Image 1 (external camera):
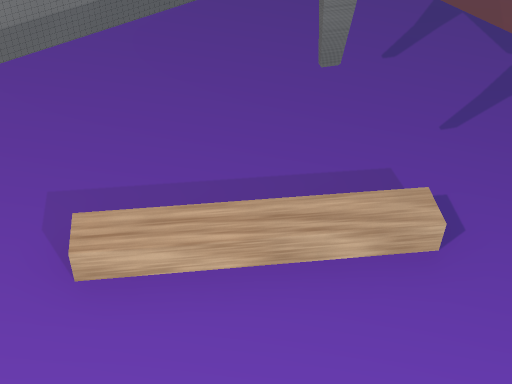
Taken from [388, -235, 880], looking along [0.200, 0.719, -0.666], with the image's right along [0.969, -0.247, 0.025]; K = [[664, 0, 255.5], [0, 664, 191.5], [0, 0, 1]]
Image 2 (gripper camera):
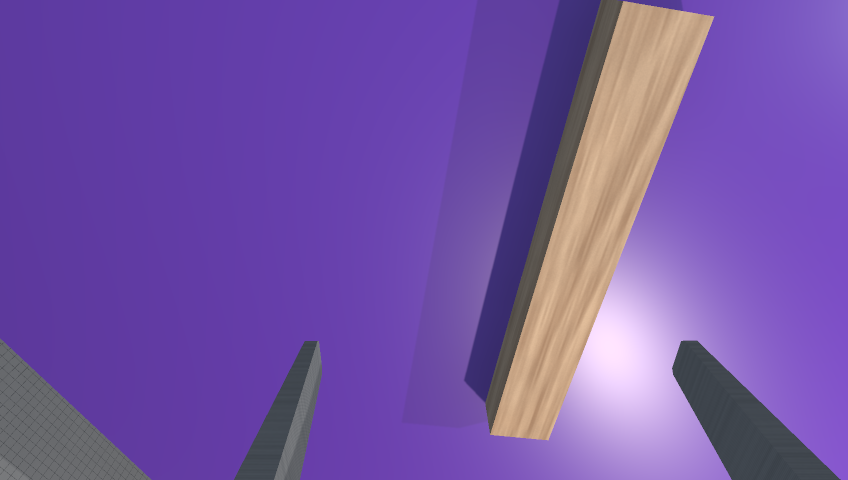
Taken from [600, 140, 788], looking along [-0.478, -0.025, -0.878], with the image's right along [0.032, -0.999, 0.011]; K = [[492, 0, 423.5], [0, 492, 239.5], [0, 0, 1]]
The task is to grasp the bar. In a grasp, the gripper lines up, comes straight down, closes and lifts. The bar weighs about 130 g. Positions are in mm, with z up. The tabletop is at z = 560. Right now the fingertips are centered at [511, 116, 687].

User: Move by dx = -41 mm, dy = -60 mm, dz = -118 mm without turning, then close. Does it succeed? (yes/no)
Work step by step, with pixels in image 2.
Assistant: Open fingertips: [481, 261] and [663, 262]
Their height above the table: 10 mm
Way in: clear.
The fingers overlap it by 15 mm from their tips.
Width at the pads: 37 mm
Once gripped, the pads press on it about 5° from head-on.
Weight: about 130 g
Center of mass: [570, 259], 3 mm horizontally from the middle of where it's gripped
The pads can hold that.
Answer: yes

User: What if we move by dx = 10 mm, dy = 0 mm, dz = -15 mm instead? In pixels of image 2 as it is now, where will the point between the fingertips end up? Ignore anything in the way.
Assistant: [495, 291]

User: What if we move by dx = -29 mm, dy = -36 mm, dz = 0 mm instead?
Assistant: [609, 431]
